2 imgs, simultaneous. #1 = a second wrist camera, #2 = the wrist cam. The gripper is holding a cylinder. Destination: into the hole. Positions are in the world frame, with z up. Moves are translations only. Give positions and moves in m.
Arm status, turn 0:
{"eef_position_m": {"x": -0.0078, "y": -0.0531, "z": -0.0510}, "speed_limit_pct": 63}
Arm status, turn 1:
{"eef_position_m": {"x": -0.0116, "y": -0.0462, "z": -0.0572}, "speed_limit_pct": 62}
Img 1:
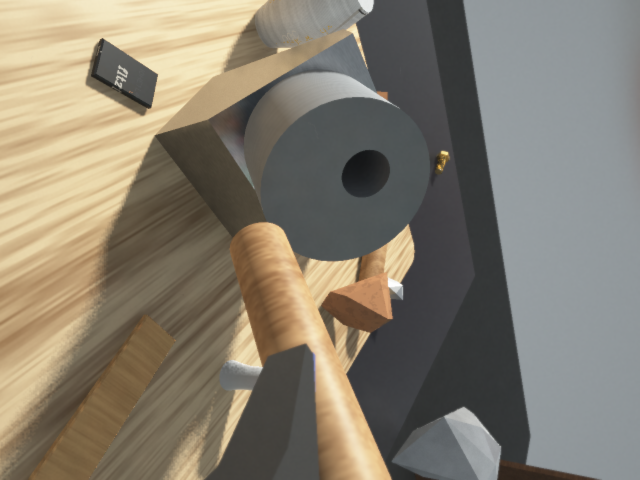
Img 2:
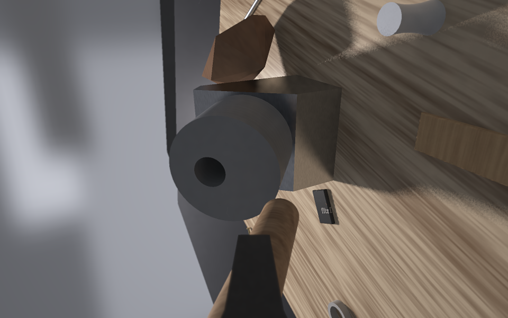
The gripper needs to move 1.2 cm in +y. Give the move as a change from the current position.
{"x": 0.0000, "y": 0.0120, "z": 0.0000}
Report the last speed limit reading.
62%
